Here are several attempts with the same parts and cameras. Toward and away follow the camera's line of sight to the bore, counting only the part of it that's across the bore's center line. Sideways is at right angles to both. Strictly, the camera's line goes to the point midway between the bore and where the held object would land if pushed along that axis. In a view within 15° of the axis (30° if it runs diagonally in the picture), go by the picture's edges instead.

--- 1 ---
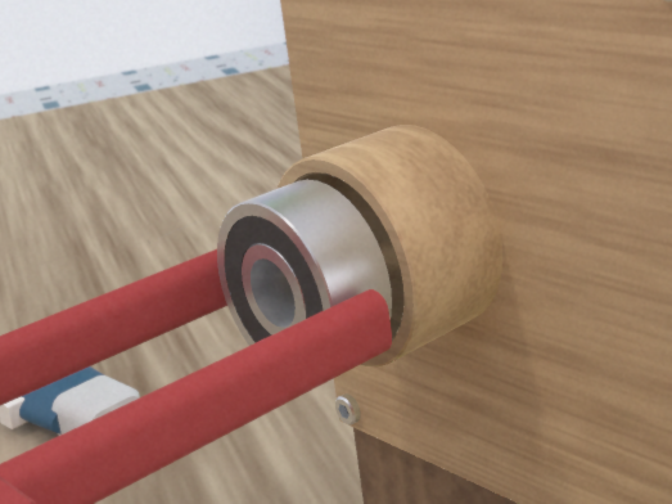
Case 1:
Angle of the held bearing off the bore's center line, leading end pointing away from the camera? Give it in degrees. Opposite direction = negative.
0
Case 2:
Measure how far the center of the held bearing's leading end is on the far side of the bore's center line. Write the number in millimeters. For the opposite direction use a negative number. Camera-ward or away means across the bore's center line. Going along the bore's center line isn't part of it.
0.0
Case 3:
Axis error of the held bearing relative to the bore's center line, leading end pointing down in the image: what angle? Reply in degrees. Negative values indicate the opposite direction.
0

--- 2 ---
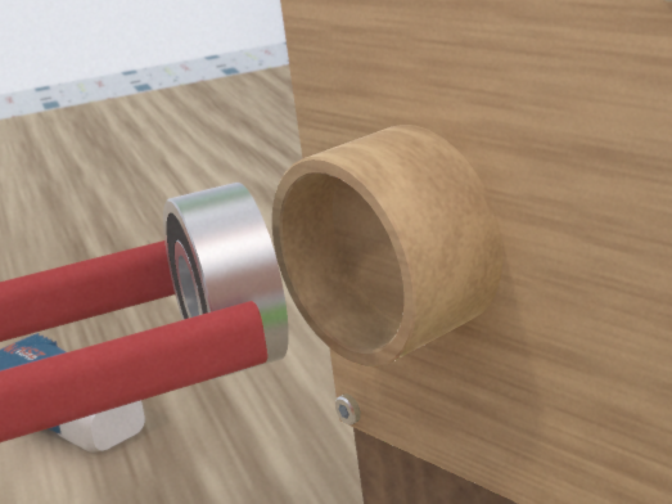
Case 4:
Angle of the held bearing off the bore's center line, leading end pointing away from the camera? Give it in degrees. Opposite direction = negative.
-18
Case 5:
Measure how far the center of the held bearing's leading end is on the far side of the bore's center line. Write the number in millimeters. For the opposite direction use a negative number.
10.3
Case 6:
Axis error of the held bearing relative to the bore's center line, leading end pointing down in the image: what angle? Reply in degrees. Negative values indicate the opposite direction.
8

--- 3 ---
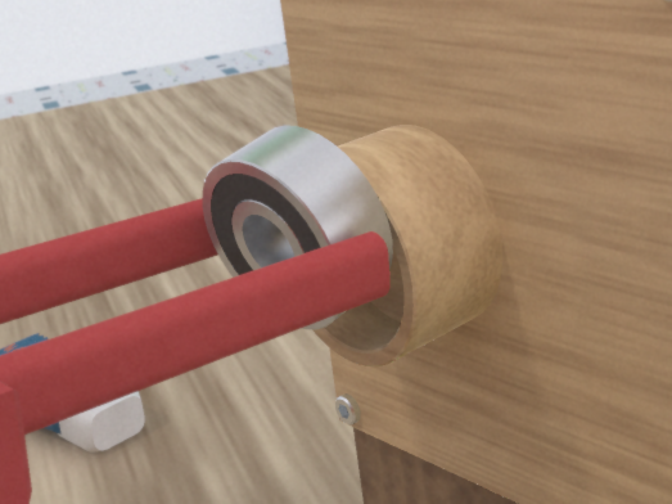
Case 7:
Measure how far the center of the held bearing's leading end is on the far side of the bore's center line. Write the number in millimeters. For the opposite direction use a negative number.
-6.6
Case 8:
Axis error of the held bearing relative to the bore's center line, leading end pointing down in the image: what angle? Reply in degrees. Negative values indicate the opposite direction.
-11

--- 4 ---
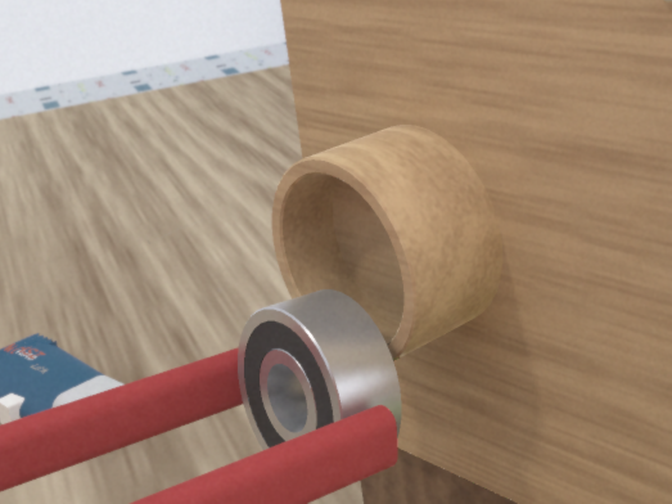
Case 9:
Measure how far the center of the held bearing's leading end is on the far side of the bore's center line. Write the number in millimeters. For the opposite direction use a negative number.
10.6
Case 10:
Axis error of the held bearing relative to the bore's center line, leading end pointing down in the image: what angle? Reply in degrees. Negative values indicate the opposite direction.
6

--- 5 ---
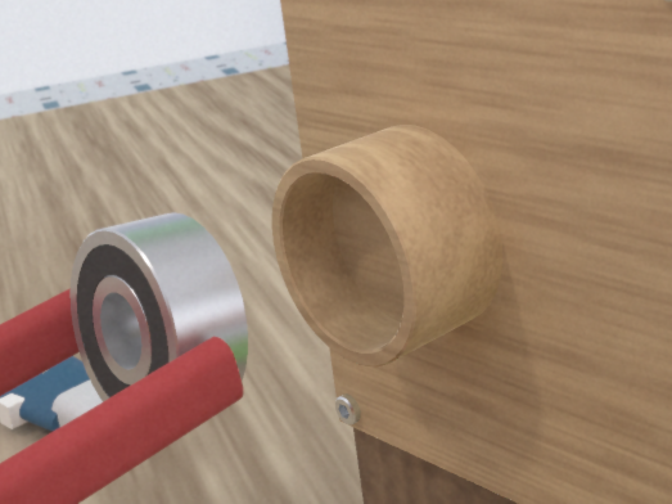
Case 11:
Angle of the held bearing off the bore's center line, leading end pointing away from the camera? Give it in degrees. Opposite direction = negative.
3
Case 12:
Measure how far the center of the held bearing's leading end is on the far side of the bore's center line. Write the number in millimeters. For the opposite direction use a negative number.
2.1
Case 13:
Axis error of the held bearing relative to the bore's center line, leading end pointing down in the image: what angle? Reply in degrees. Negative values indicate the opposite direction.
6

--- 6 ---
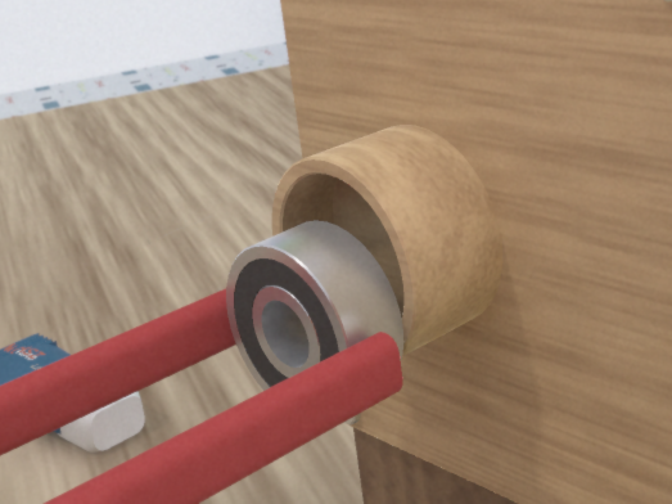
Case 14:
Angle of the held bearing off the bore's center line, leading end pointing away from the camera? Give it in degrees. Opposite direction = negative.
3
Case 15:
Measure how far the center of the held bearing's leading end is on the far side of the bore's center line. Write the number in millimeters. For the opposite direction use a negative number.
4.1
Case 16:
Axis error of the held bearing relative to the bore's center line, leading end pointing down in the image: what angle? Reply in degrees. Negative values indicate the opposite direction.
-1

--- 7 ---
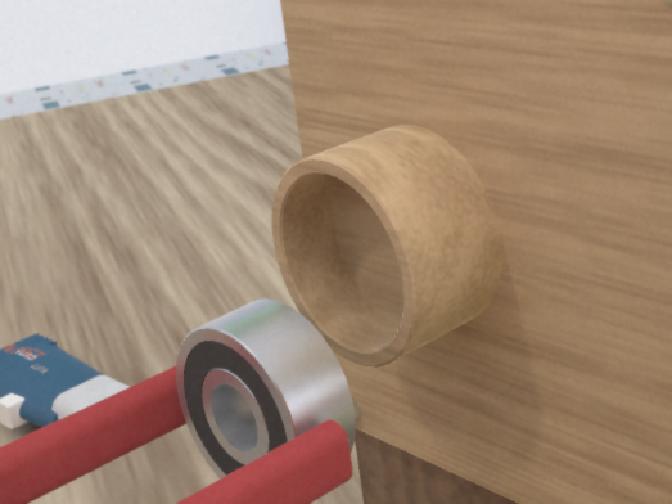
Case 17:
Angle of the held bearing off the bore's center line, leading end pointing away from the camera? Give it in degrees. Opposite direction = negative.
3
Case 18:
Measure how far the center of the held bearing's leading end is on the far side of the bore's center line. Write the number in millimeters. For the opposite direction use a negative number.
9.2
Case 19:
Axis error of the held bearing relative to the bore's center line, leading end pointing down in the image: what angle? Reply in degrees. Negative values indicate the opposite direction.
-1

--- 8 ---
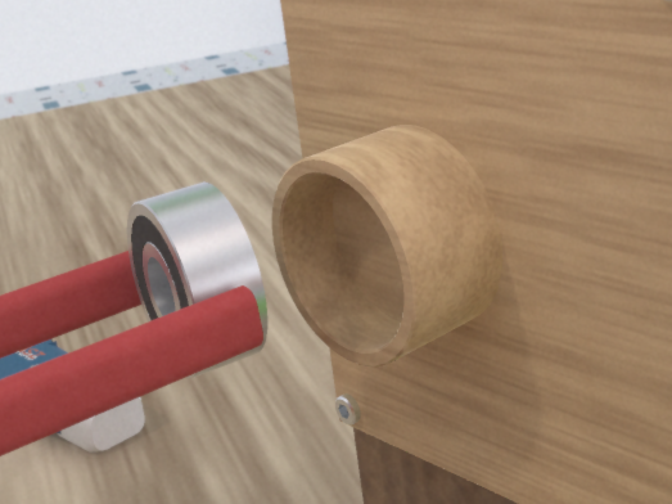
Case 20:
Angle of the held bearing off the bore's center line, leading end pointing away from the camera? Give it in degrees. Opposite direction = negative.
-11
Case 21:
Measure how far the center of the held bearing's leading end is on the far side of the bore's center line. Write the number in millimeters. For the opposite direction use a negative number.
15.9
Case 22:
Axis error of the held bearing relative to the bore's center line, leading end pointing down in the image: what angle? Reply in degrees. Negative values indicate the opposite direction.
4
